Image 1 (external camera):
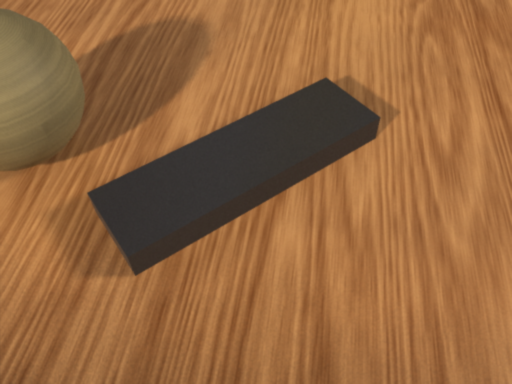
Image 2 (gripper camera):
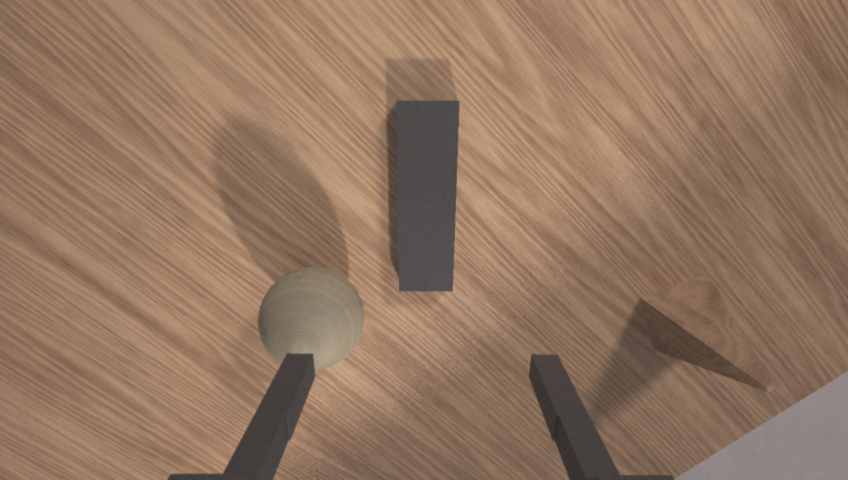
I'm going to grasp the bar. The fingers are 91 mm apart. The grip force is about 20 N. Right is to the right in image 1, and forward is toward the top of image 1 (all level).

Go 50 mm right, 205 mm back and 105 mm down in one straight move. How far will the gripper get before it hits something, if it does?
About 178 mm
